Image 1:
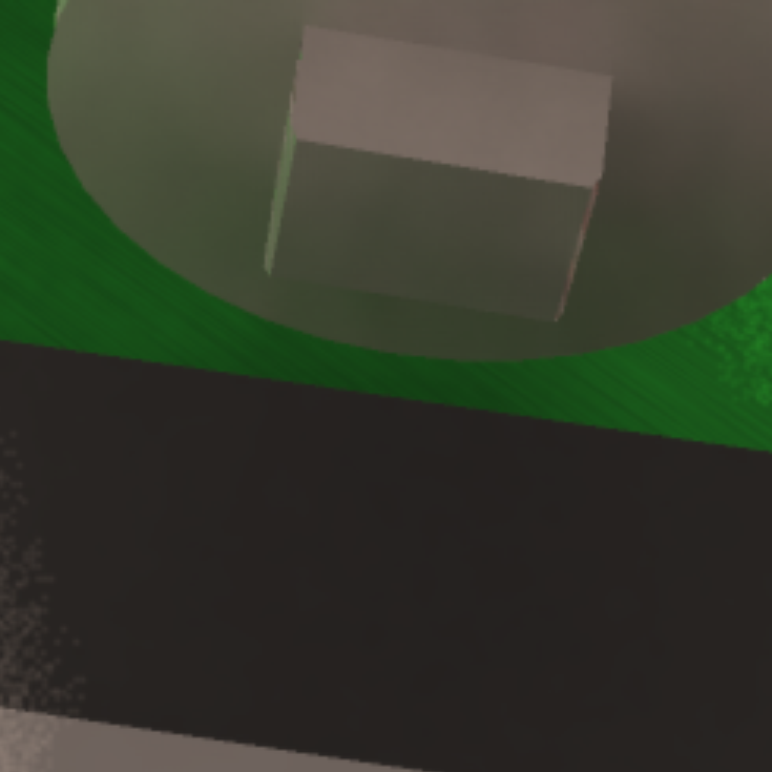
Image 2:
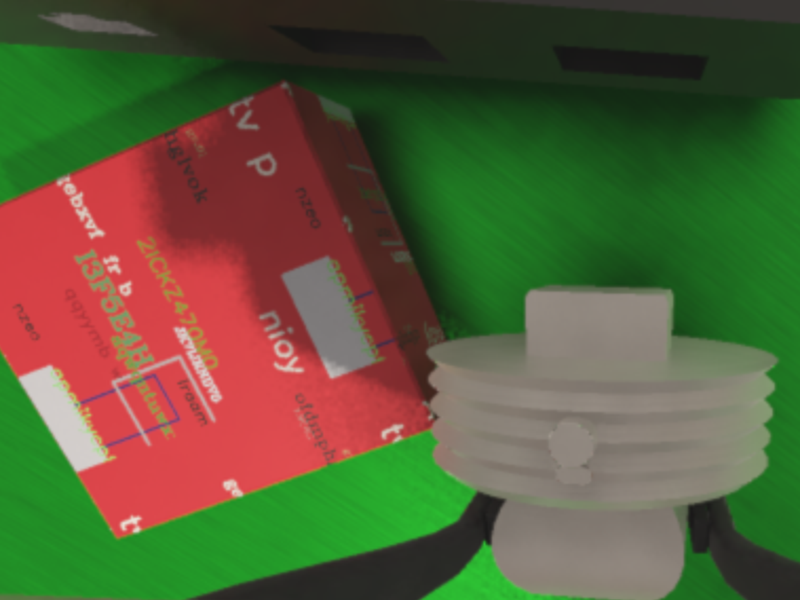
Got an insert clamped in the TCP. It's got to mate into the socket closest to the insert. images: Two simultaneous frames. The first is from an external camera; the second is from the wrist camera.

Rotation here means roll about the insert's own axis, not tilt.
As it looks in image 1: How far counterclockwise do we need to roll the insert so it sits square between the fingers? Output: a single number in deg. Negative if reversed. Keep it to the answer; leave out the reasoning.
5
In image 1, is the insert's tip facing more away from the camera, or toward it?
toward
